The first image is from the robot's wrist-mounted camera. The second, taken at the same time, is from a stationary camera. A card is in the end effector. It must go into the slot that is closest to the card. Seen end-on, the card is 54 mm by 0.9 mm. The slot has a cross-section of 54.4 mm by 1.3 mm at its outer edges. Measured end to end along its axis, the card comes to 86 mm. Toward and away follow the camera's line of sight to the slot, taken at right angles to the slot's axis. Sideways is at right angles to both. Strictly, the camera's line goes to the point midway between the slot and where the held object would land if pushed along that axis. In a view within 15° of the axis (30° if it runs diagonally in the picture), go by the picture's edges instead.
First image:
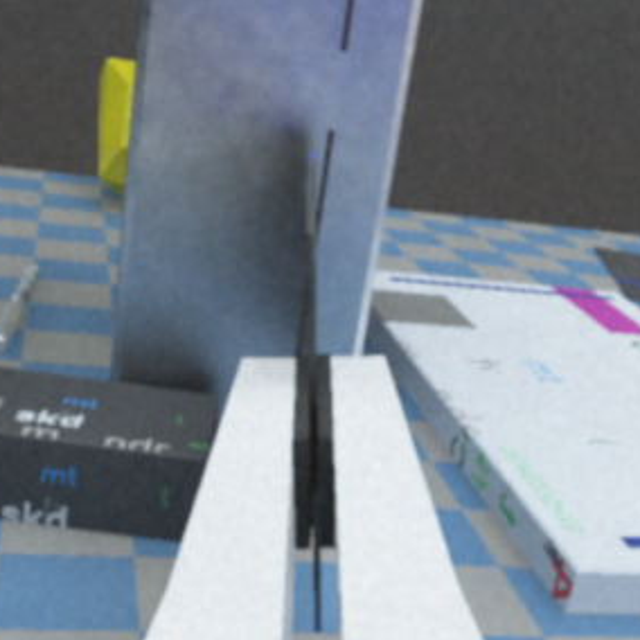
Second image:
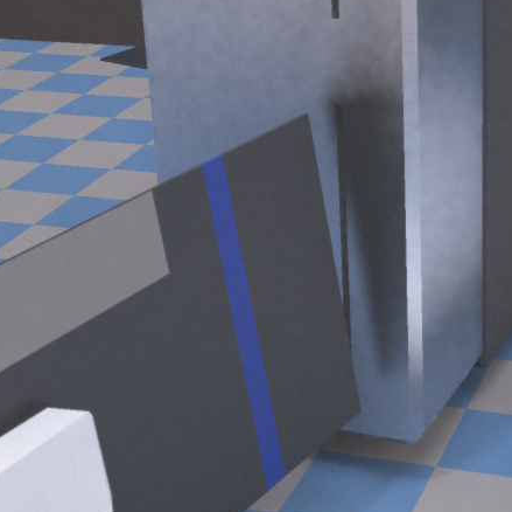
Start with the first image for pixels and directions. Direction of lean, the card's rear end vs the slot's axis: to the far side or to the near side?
Near side
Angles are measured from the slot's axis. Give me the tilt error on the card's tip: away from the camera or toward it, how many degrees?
Away from the camera, 4.3°
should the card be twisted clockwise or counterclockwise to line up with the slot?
clockwise
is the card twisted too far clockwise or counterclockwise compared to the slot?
counterclockwise
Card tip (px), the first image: (314, 274)
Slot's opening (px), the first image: (311, 267)
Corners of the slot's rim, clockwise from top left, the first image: (327, 135), (334, 135), (296, 389), (289, 388)
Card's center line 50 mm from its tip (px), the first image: (314, 355)
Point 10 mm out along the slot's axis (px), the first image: (316, 281)
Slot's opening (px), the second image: (344, 255)
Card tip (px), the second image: (334, 266)
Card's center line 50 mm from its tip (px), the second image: (158, 385)
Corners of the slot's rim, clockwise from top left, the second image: (335, 110), (342, 110), (353, 389), (346, 388)
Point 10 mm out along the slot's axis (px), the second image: (321, 277)
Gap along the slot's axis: 4.9 mm
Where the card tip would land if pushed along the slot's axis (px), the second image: (345, 255)
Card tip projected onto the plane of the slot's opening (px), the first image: (311, 267)
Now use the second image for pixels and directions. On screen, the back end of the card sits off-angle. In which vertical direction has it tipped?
Up
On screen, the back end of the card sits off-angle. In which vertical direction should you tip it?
Down
